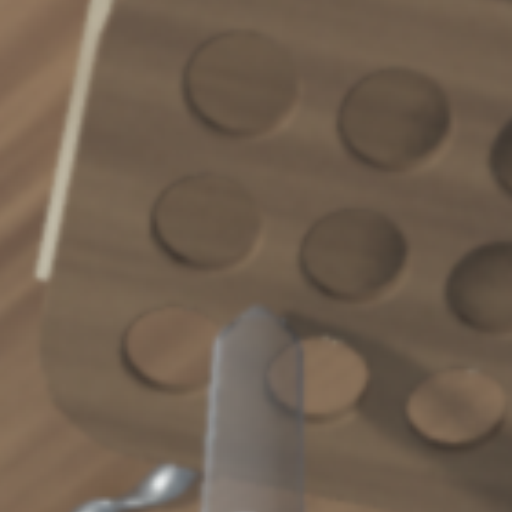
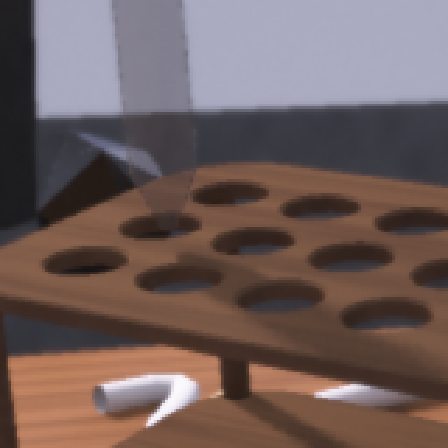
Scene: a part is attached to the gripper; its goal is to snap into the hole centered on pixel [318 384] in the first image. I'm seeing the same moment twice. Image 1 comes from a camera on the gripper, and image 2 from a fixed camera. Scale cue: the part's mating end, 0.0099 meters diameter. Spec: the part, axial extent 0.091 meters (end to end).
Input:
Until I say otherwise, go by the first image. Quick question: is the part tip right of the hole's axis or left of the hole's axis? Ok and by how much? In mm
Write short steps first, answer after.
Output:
Tip at [259, 313], hole at [318, 384]
Gap along the axis ≈ 3.2 mm
Pushed straight in, it lands at [260, 300]
Its miss has a component of 58.2 px left
Scale that way ≈ 8.46 px/mm
Offset = 58.2 / 8.46 = 6.9 mm
Answer: Left, 6.9 mm
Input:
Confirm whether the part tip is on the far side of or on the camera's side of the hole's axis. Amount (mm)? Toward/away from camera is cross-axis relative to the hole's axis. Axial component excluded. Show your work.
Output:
The first image: tip at [259, 313], hole at [318, 384]
The second image: tip at [168, 227], hole at [180, 277]
Let g be the gap along the axis, d the offset away from the first image's camera, and s the offset to the right in the first image
s ≈ -6.9 mm
In the first image it looks -8.2 mm out along the axis: 0.54 g + 0.84 d + 0.03 s = -8.2
In the second image it looks 7.4 mm out along the axis: 0.94 g - 0.3 d - 0.15 s = 7.4
Solving: g = 3.1 mm, d = -11.5 mm
Answer: Camera's side, 11.5 mm
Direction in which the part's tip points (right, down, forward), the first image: [0.00, -0.51, 0.86]
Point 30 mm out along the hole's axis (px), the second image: [161, 70]
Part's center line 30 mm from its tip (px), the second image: [149, 27]
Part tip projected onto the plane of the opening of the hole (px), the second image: [170, 248]
